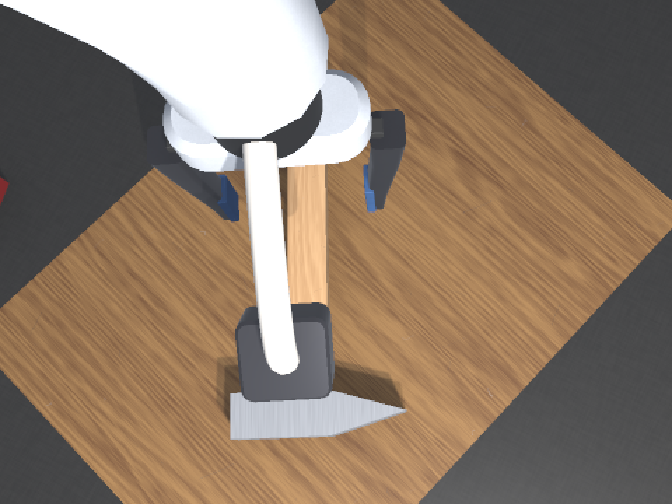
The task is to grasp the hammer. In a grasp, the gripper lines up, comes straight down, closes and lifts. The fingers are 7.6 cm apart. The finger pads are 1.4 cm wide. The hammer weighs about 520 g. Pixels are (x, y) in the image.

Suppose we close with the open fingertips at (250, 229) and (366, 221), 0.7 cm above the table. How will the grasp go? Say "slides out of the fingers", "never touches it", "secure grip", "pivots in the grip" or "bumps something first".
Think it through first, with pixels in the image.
Way in: clear.
The fingers overlap it by 1.3 cm from their tips.
Width at the pads: 2.4 cm
Once gripped, the pads press on it head-on.
Weight: about 520 g
Center of mass: (304, 398), 11.2 cm horizontally from the middle of where it's gripped
That's more twist than the pads can resist.
Answer: pivots in the grip
